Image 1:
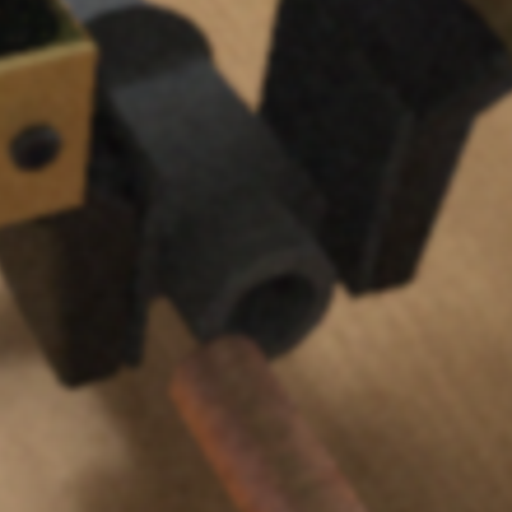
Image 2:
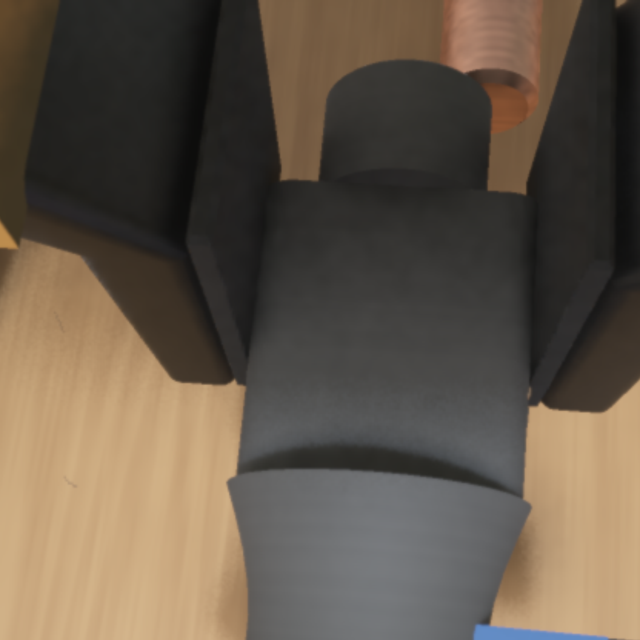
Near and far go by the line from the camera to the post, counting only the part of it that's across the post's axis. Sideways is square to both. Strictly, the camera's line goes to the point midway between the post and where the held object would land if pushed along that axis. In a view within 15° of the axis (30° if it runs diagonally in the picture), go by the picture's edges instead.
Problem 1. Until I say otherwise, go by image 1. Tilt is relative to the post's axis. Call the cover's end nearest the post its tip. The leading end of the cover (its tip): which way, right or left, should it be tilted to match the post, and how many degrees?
Left, 2°
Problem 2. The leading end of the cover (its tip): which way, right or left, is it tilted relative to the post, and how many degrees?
Right, 2°
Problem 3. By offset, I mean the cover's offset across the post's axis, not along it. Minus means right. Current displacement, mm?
-7 mm
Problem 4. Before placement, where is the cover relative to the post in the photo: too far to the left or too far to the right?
It's too far to the right.
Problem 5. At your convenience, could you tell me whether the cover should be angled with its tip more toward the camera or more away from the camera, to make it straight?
Away
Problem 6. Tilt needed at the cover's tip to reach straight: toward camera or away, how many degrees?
Away, 4°
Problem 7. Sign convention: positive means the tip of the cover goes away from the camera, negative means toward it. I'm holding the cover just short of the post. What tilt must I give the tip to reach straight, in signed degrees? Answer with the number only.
4
